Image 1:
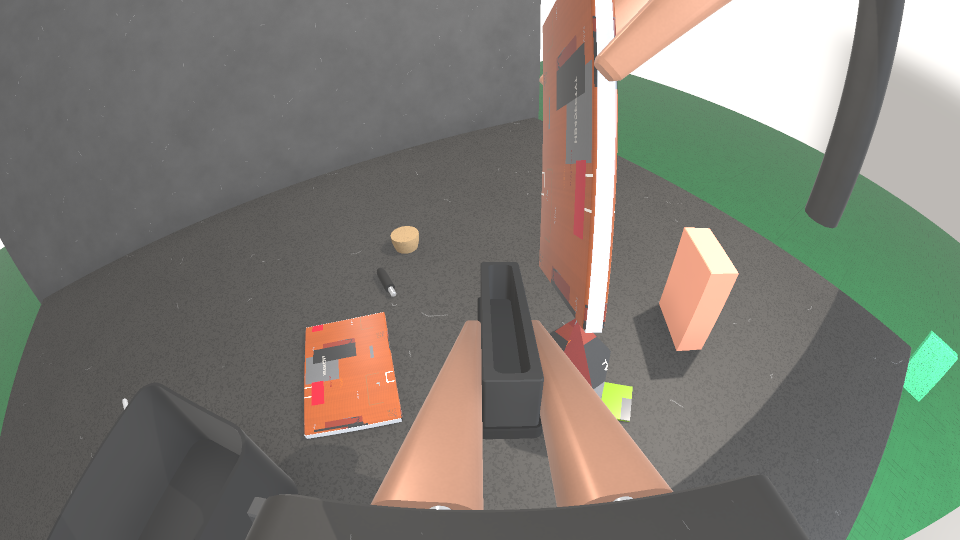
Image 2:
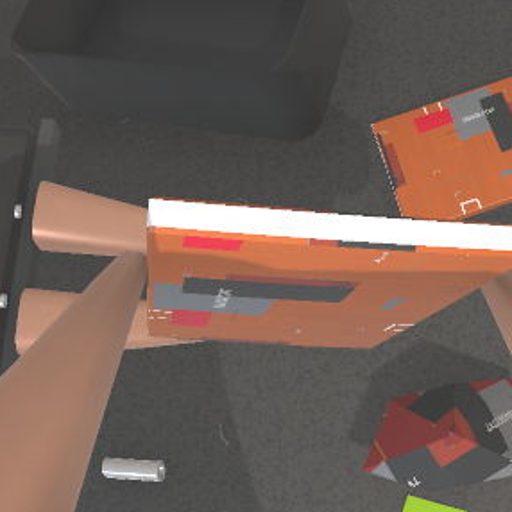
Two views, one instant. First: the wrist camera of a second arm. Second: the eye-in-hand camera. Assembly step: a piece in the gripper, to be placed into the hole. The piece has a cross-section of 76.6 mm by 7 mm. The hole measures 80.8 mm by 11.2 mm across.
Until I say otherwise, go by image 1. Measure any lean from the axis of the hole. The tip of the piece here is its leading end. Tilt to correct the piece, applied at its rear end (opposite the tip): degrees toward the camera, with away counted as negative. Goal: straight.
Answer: 10°
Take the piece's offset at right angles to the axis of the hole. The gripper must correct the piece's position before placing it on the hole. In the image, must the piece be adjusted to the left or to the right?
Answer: To the left
